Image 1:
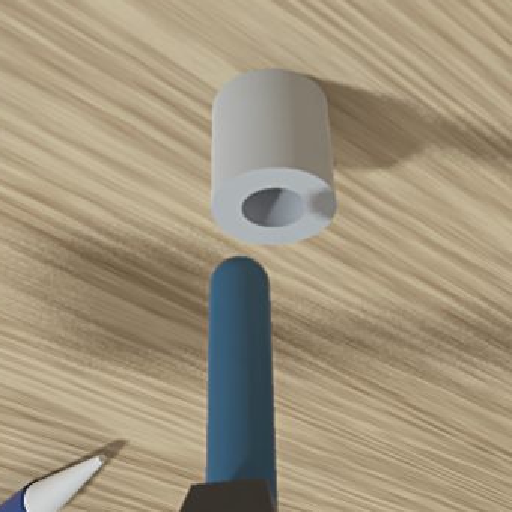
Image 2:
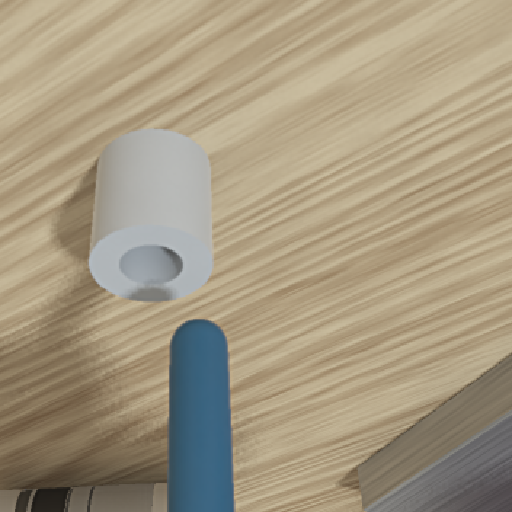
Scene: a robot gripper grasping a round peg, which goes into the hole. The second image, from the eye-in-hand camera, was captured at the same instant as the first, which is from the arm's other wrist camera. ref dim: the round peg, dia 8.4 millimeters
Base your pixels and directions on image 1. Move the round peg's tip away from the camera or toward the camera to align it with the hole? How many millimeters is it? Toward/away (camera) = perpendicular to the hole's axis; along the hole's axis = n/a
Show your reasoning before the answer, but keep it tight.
Image 1: tip at [239, 261], hole at [274, 208]
Image 2: tip at [198, 323], hole at [151, 265]
Let g be the gap along the axis, d the offset away from image 1's camera, and s the offset to the right in image 1
s ≈ -5.3 mm
In image 1 it looks 7.2 mm out along the axis: 0.79 g + 0.61 d + 0.01 s = 7.2
In image 2 it looks 7.1 mm across the axis (right is positive): -1.0 d - 0.08 s = 7.1
Solving: g = 14.3 mm, d = -6.7 mm
Answer: Away, 6.7 mm
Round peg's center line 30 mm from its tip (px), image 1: [241, 475]
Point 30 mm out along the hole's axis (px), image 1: [281, 388]
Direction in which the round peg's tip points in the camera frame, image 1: [-0.03, -0.70, 0.71]
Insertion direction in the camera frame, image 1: [-0.03, -0.70, 0.71]
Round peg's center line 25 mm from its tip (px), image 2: [200, 490]
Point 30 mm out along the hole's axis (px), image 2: [145, 440]
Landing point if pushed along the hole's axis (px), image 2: [197, 247]
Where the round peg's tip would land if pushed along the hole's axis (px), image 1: [238, 181]
